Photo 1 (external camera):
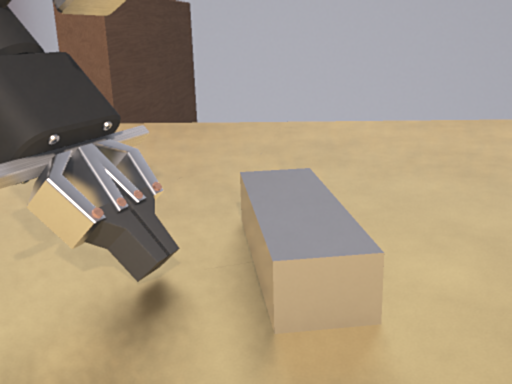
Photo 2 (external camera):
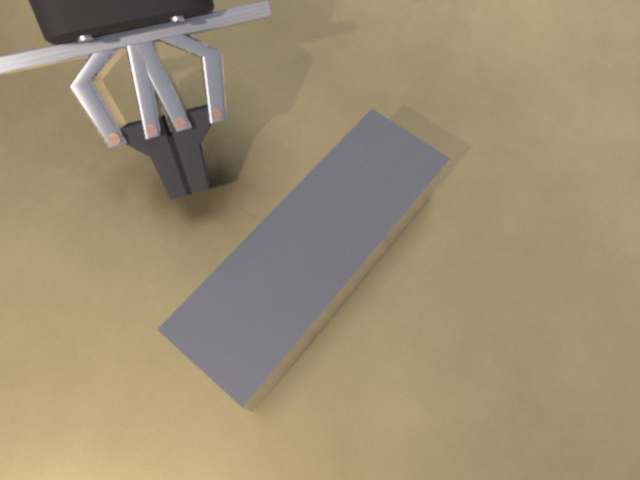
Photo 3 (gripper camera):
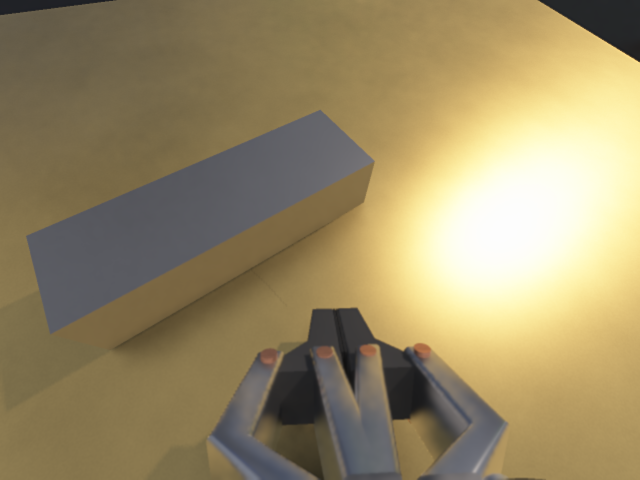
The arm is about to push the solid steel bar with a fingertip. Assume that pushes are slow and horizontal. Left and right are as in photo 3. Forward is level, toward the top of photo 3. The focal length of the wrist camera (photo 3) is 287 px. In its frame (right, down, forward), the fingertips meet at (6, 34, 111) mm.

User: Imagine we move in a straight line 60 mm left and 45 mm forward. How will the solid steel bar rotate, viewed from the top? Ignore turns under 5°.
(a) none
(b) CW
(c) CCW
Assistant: b

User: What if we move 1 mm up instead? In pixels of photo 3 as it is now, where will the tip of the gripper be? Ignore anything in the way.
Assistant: (335, 326)

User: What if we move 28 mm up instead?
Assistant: (342, 307)
